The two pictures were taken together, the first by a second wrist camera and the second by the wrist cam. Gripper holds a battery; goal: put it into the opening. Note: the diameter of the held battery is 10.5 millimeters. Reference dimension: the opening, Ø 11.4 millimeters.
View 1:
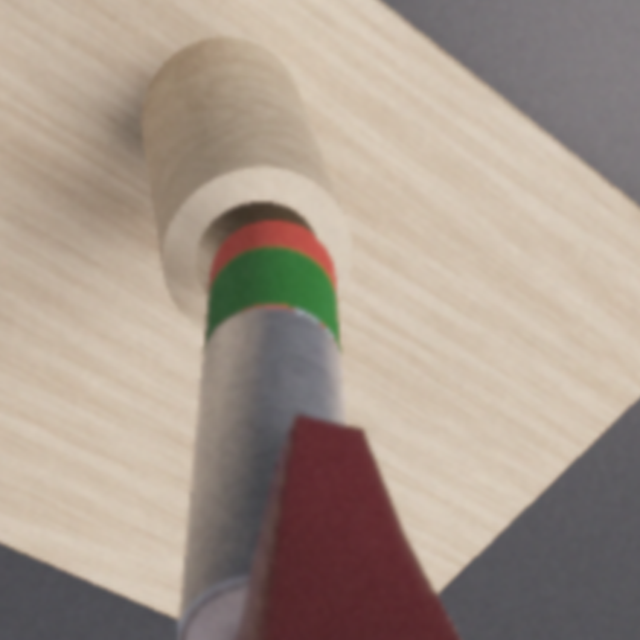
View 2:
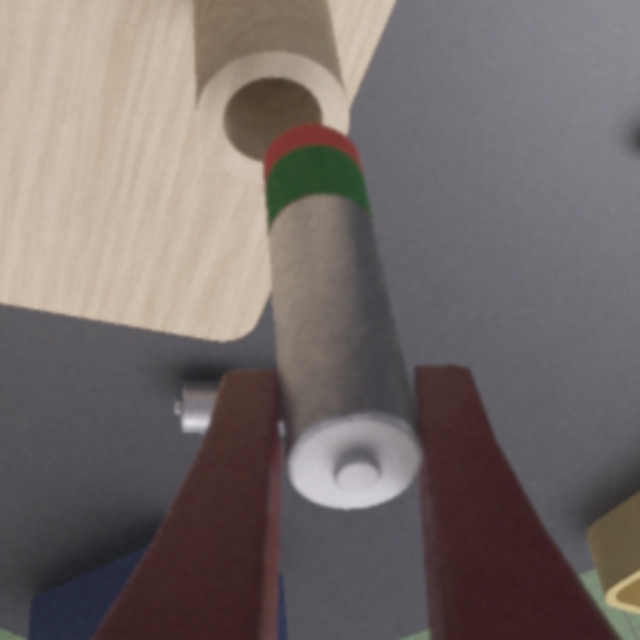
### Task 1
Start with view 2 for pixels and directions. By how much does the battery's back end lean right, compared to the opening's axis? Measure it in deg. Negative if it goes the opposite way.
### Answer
0
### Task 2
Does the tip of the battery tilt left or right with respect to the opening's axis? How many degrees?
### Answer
0°
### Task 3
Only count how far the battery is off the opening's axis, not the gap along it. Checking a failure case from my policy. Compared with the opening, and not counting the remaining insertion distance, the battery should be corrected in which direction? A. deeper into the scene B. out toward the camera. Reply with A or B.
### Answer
A
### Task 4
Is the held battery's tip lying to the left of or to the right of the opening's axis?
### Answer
right
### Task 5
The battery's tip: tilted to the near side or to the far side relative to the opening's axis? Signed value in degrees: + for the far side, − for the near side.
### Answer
+8
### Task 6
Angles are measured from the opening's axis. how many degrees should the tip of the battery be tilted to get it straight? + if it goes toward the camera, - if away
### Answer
+8°
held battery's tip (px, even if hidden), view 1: (273, 279)
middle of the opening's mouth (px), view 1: (257, 260)
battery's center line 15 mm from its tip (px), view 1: (271, 376)
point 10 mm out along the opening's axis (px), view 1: (272, 318)
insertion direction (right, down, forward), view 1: [-0.14, -0.69, 0.71]
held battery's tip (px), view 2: (311, 168)
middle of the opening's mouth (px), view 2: (273, 121)
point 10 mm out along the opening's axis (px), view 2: (279, 178)
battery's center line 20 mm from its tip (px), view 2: (328, 278)
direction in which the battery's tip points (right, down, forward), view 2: [-0.10, -0.71, 0.70]
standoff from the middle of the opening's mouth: 9.9 mm
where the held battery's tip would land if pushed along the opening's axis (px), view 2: (303, 112)
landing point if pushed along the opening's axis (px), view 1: (258, 222)
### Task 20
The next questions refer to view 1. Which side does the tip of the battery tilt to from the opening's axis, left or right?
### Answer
right
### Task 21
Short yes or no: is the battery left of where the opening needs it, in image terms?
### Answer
No
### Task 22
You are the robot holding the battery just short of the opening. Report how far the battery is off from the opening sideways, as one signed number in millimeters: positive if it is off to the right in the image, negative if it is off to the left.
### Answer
+0.9 mm
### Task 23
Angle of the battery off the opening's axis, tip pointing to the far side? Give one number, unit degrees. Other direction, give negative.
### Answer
+3
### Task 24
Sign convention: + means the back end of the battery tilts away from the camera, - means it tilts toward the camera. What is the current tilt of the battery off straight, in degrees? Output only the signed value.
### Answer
-3
